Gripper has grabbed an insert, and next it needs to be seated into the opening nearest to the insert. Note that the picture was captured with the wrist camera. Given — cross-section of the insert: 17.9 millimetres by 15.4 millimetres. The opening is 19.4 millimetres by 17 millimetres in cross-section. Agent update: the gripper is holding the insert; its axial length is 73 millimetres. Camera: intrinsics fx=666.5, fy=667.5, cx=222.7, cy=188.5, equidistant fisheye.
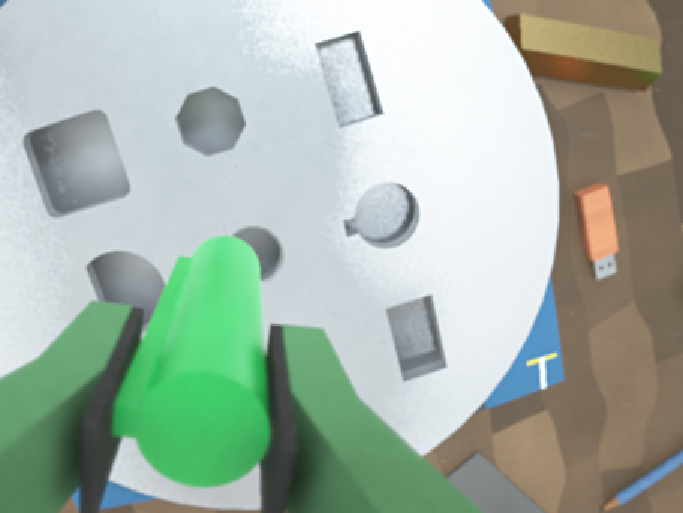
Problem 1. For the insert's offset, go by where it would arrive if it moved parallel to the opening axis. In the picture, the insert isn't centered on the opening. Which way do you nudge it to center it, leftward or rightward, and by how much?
Rightward, 7.1 mm
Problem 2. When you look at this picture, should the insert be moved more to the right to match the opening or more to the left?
right
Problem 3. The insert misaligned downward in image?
No
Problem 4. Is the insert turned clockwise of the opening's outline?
Yes.
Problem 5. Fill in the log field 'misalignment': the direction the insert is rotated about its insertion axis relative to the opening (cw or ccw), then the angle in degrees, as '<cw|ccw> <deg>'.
cw 24.0
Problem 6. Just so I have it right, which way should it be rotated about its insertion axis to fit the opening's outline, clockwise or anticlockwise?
Anticlockwise
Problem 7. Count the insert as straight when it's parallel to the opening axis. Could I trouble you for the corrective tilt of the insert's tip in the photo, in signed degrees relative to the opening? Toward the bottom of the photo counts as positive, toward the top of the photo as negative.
-2.9°
